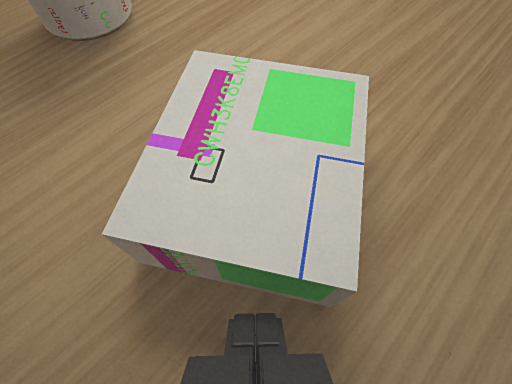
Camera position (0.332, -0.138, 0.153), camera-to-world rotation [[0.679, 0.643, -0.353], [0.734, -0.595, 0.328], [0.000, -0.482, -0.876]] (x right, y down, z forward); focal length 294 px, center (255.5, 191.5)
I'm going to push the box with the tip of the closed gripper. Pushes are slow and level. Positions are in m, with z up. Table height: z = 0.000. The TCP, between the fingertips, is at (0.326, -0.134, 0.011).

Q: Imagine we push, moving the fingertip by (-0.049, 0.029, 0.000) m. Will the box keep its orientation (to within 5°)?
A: No.

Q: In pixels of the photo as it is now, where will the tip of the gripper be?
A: (232, 217)

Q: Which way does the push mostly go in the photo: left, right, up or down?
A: up
